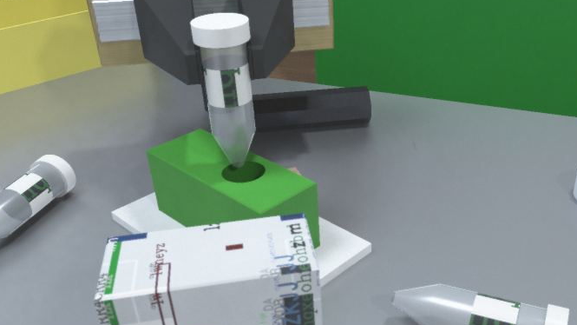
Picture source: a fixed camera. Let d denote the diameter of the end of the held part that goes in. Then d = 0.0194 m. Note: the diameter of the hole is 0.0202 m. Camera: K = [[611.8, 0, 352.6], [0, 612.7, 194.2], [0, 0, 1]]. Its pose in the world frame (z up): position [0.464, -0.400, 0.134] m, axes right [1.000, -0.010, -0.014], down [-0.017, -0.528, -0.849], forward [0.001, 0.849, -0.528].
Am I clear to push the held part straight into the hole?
Not yet. Move the held part 2 mm right and 3 mm to the near side. Then push it straight in.
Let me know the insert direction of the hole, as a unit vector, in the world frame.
[0.00, 0.00, -1.00]
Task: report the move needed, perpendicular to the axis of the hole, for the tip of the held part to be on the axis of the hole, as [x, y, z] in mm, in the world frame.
[2.7, -3.0, 0.0]
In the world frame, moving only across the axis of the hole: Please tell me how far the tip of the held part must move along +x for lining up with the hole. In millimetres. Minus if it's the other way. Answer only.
3
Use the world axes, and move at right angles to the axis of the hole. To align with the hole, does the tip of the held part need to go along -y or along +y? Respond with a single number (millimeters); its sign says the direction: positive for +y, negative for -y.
-3
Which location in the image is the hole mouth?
(243, 171)
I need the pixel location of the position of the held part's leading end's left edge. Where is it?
(232, 165)
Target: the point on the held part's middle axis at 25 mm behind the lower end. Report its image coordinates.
(231, 115)
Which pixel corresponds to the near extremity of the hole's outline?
(244, 182)
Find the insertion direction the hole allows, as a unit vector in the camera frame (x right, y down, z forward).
[0.01, 0.85, 0.53]
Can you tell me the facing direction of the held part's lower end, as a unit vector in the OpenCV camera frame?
[0.01, 0.85, 0.53]
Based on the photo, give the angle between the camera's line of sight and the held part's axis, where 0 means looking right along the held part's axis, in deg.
62
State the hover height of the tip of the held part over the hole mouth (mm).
2
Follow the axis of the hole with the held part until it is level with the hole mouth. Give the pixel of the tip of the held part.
(238, 168)
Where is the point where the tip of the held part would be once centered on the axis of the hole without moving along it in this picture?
(243, 167)
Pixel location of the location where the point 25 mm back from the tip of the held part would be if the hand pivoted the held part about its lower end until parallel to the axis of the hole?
(231, 115)
